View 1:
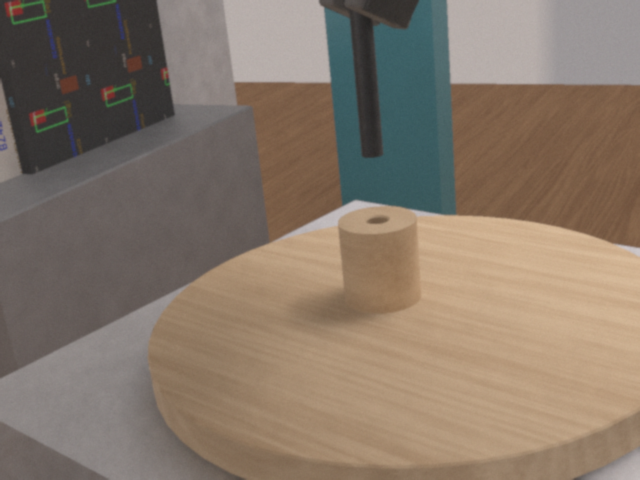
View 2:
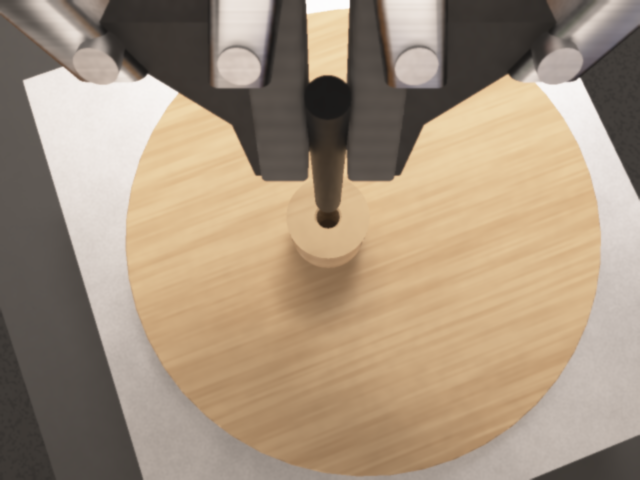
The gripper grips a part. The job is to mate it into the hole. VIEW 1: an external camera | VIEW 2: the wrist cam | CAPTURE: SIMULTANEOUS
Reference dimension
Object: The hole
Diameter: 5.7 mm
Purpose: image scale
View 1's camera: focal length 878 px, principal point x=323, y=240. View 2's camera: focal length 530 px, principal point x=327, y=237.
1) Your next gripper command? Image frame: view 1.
It's lined up and straight, so guide it straight in.
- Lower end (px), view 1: x=372, y=154
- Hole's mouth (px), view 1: x=377, y=219
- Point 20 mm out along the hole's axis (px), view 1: x=371, y=142
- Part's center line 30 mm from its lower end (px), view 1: x=362, y=31
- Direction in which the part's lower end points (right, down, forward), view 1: [0.10, 0.93, 0.36]
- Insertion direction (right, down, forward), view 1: [0.10, 0.93, 0.36]
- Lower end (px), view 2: x=328, y=199
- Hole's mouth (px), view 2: x=328, y=216
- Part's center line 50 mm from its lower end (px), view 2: x=327, y=100
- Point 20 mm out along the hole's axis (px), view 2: x=328, y=196
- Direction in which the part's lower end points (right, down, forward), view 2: [0.00, 0.16, 0.99]
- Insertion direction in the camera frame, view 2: [0.00, 0.16, 0.99]
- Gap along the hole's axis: 0.017 m
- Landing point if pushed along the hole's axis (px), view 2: x=327, y=216
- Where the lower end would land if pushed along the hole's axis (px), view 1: x=377, y=219
